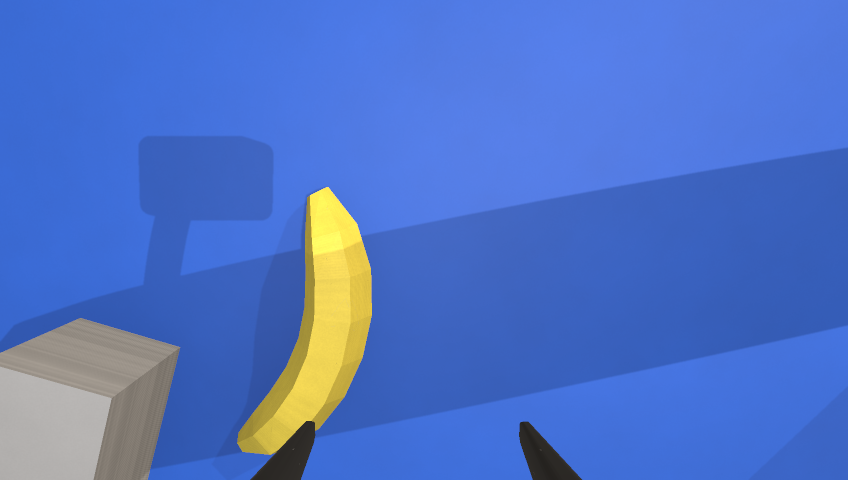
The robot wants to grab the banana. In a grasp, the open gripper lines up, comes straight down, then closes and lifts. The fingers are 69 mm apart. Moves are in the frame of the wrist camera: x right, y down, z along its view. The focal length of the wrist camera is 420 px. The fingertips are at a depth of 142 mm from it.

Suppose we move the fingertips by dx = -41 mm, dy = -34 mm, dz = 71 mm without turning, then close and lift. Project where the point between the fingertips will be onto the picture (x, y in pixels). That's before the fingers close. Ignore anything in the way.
[339, 298]

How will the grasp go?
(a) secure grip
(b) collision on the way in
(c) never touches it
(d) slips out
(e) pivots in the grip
a
